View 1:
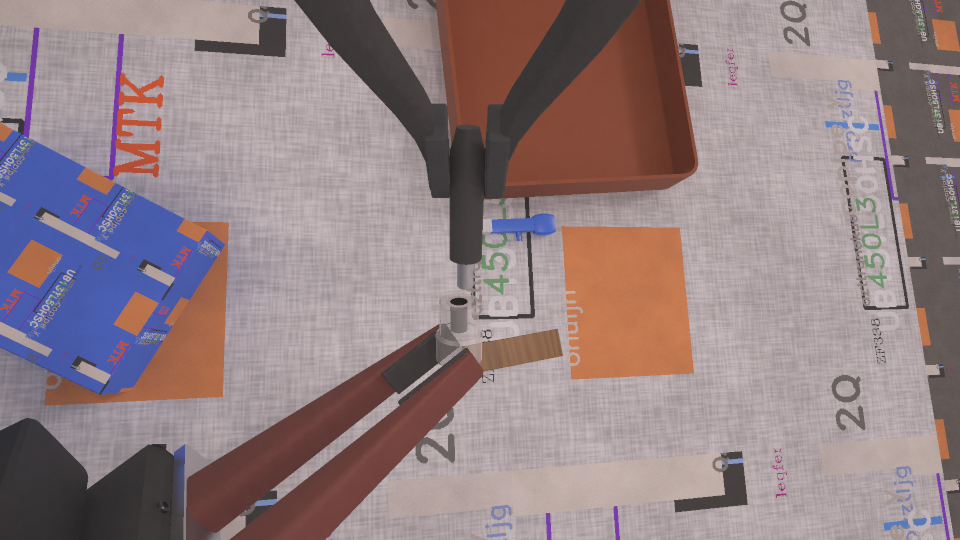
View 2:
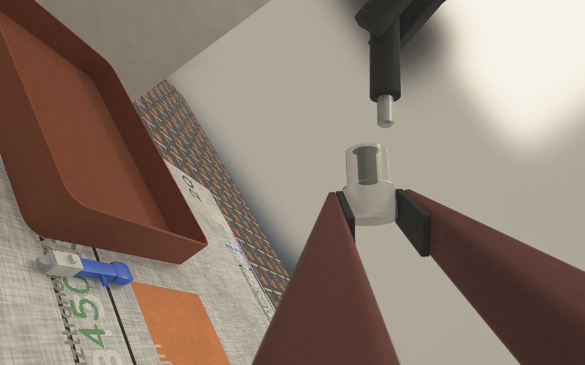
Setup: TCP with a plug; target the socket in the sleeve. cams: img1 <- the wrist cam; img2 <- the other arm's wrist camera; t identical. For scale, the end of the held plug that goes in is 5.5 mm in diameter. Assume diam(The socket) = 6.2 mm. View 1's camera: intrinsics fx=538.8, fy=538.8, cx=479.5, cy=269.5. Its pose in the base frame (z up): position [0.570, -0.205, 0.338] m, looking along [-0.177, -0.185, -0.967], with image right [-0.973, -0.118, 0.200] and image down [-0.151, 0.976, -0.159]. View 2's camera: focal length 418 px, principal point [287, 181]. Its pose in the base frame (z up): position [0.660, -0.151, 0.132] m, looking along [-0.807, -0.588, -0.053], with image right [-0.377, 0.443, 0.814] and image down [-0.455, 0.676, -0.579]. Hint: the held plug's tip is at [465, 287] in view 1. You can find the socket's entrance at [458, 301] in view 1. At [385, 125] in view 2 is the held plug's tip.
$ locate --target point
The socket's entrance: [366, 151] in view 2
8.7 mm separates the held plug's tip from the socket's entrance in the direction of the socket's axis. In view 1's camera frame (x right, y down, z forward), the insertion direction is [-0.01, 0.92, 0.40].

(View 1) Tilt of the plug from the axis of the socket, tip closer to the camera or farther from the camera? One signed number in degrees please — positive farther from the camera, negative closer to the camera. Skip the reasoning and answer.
4
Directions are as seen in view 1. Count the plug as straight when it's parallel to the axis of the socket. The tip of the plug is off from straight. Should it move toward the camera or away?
toward
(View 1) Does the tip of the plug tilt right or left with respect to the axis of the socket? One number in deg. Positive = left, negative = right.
1
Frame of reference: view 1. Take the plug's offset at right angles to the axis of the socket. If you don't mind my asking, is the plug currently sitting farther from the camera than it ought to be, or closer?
closer
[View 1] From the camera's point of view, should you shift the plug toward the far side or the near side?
The far side
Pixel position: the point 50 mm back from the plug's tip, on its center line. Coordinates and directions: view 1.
[467, 136]
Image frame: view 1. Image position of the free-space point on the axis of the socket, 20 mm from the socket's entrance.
[458, 248]
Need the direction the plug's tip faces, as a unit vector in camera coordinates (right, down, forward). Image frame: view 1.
[-0.03, 0.89, 0.45]
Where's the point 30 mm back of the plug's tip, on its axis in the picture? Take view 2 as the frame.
[384, 48]
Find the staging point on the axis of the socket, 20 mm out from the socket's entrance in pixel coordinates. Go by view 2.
[362, 97]
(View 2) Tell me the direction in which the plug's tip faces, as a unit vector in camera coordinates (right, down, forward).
[-0.06, 0.96, -0.28]
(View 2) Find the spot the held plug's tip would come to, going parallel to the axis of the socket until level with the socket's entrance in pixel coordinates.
[387, 149]
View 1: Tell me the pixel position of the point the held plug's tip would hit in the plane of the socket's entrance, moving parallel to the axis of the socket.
[465, 310]
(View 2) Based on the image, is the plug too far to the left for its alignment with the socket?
No
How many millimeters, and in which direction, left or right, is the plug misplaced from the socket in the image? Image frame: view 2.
7.0 mm, right
